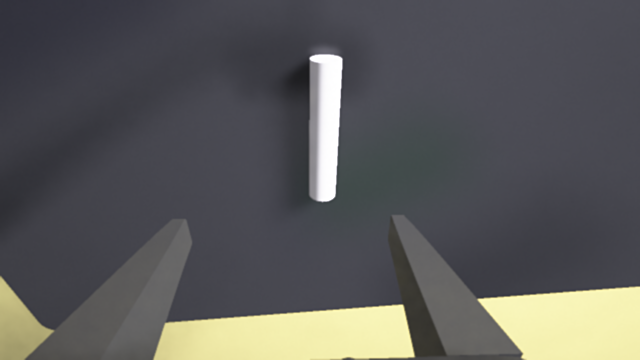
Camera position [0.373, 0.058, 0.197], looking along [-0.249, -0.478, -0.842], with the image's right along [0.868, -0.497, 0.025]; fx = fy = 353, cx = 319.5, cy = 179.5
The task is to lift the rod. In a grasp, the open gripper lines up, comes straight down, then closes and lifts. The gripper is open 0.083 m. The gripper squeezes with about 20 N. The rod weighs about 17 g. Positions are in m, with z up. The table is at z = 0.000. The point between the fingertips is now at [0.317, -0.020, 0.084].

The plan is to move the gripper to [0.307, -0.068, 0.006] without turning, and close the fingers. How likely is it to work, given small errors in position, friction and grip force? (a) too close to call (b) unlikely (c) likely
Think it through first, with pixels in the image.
Open fingertips: [259, 205] and [382, 203]
Their height above the table: 0.006 m
Way in: clear.
Between the pads: nothing. They close 0.004 m to the side of it.
Answer: b

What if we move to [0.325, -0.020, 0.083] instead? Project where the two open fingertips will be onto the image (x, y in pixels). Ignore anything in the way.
[206, 219] and [408, 216]

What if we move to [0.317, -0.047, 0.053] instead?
[240, 224] and [398, 222]

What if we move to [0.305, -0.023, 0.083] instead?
[172, 242] and [366, 238]

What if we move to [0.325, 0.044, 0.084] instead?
[74, 89] and [332, 86]

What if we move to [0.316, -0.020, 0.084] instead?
[188, 230] and [388, 227]

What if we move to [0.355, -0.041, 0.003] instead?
[299, 139] and [435, 137]

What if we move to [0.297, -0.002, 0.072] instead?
[132, 201] and [324, 198]

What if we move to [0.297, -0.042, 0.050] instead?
[206, 228] and [360, 225]
